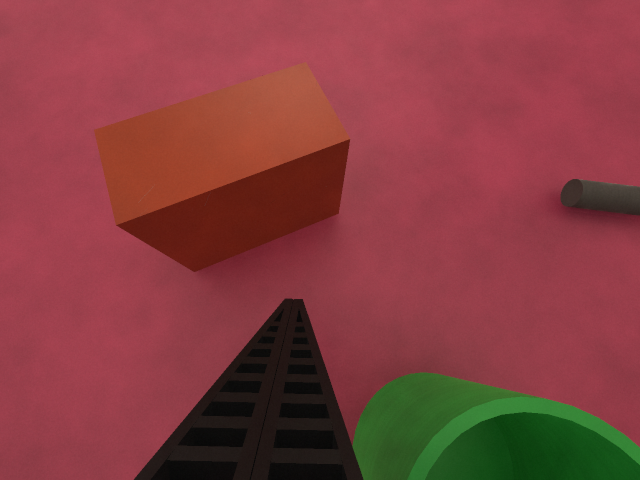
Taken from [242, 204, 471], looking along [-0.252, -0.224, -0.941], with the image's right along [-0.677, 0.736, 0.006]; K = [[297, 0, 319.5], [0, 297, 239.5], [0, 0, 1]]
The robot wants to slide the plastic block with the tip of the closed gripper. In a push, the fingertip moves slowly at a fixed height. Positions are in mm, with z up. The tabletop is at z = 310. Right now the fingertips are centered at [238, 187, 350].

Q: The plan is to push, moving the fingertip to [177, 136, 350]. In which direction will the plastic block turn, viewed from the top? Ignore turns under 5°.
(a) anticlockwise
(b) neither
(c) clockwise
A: a
